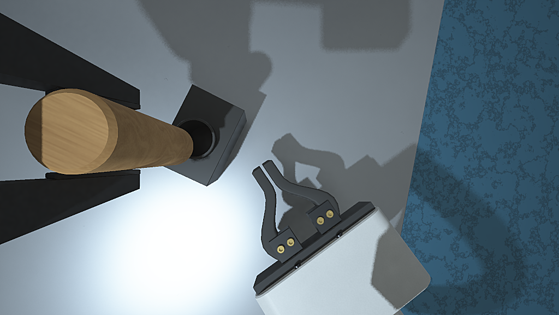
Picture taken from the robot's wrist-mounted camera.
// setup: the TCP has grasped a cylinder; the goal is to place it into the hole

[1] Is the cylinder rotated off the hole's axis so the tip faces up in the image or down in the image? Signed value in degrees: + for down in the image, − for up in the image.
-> 0
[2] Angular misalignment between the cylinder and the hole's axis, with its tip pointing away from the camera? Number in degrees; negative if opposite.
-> 0
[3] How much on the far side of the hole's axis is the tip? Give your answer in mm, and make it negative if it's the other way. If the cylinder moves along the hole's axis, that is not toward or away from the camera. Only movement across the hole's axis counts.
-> 9.6
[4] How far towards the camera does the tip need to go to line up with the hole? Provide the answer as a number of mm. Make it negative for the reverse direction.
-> 9.6
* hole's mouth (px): (193, 138)
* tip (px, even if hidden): (174, 146)
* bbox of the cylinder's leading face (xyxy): [157, 129, 191, 162]
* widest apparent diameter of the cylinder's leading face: 34 px
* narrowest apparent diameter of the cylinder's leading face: 32 px
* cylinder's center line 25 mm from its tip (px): (159, 143)
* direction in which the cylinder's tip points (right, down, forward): [-0.11, 0.00, 0.99]
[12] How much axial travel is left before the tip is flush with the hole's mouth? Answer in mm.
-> Unclear when looking along the axis: about 2 to 20 mm. A look from the side would help.
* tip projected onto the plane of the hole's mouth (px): (177, 146)
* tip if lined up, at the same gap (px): (191, 137)
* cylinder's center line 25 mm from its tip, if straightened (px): (159, 143)
